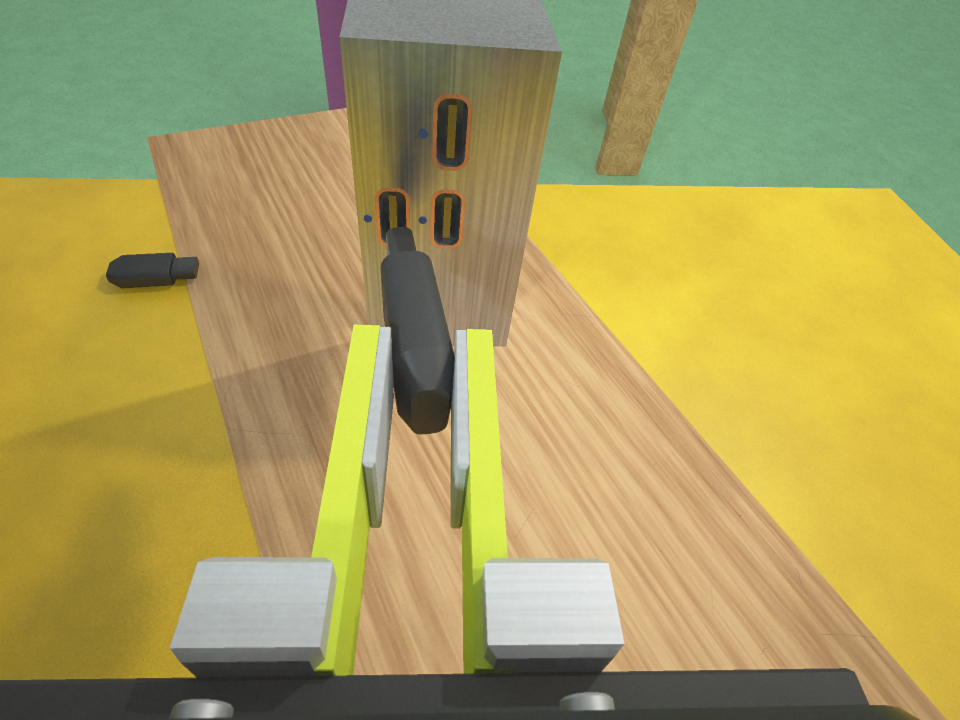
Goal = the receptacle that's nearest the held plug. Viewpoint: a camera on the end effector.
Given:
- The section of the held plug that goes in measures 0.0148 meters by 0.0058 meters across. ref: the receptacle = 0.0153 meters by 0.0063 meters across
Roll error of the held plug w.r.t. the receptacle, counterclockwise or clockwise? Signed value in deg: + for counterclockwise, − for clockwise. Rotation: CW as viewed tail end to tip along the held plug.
0.0
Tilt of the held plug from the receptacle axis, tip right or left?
left
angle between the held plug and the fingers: 10.6°
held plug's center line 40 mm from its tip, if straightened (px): (395, 399)
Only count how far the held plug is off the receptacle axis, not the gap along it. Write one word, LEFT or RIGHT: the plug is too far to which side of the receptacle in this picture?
RIGHT
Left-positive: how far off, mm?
-1.9 mm
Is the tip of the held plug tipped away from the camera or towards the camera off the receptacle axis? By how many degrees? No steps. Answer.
away, 2.2°
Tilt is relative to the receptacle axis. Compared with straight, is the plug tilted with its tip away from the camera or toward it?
It's tilted with its tip away from the camera.
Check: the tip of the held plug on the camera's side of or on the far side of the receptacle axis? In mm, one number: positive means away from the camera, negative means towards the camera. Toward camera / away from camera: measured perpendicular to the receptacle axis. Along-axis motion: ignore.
-1.0
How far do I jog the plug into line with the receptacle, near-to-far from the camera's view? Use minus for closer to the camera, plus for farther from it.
+1.0 mm
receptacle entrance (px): (393, 218)
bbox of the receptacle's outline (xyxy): [378, 190, 406, 244]
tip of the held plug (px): (399, 254)
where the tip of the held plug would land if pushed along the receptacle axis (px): (401, 215)
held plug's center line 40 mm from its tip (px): (426, 393)
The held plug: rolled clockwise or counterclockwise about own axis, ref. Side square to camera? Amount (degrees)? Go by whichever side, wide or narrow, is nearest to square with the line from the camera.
clockwise, 7.1°
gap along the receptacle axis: 14.2 mm
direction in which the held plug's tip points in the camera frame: [-0.21, -0.74, 0.63]
